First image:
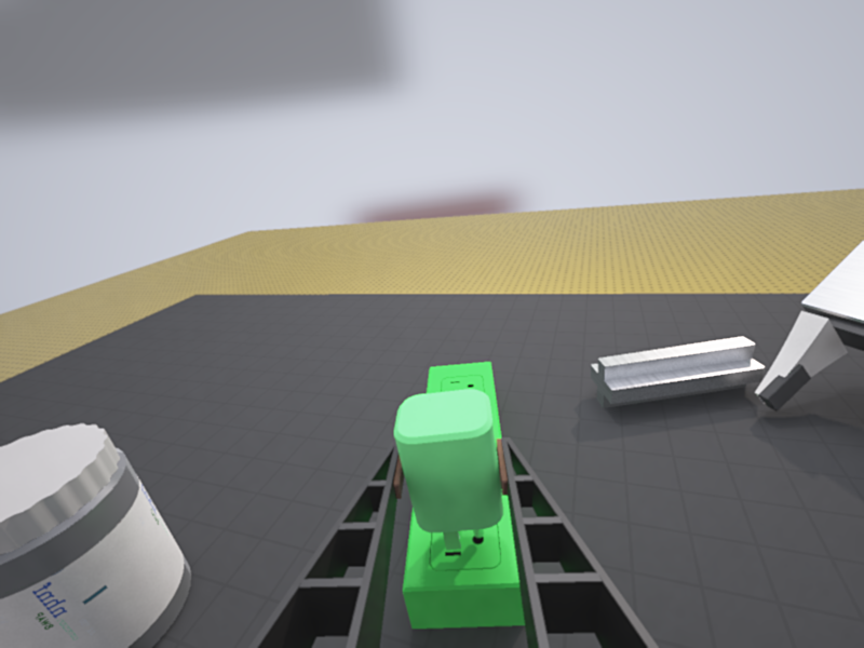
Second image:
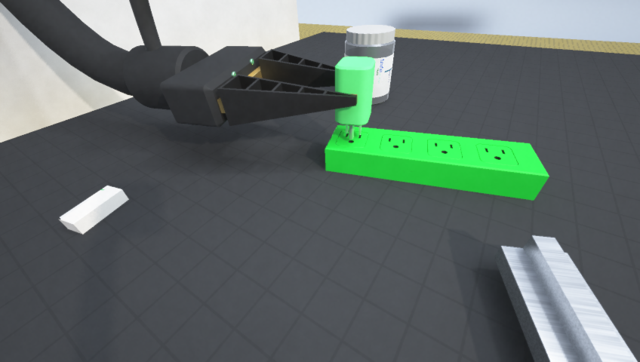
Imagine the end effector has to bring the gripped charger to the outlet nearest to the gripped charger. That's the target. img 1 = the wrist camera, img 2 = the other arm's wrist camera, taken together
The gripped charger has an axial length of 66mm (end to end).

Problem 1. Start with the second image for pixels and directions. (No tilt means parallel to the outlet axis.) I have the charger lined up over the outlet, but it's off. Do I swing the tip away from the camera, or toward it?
Away from the camera.
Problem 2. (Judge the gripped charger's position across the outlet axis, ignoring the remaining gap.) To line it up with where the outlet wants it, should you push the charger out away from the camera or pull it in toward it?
Push out
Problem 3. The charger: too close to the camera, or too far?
Too close
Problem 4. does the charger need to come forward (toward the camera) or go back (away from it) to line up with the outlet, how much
back, 0.7 mm
